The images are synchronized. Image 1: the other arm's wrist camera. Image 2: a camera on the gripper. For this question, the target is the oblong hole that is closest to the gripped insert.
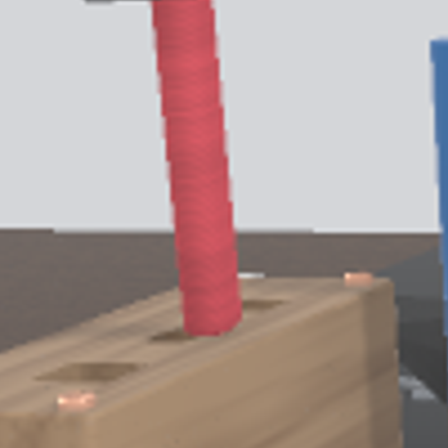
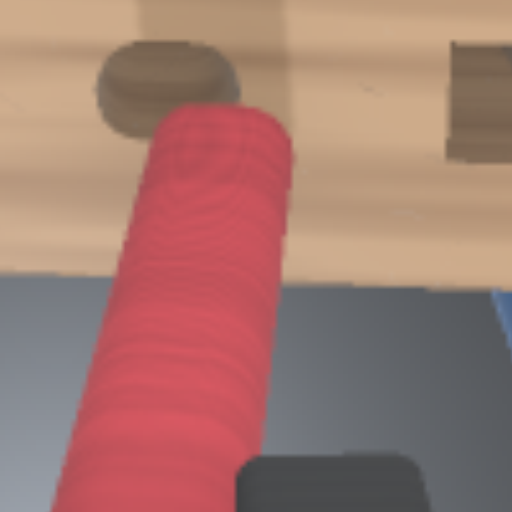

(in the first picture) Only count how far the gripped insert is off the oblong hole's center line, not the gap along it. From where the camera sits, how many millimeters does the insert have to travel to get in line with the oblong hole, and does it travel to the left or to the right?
6 mm, to the left

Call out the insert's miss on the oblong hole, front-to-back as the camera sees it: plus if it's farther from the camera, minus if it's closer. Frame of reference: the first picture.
+2 mm

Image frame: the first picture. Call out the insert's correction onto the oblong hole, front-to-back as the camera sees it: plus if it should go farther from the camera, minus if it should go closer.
-2 mm

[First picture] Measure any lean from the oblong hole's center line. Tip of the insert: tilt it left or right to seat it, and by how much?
Left by 2°

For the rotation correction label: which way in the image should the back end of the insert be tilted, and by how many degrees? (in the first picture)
Right, 2°

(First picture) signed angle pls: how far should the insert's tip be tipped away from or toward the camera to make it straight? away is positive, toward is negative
-8°

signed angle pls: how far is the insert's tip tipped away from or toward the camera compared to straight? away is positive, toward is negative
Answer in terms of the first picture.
+8°
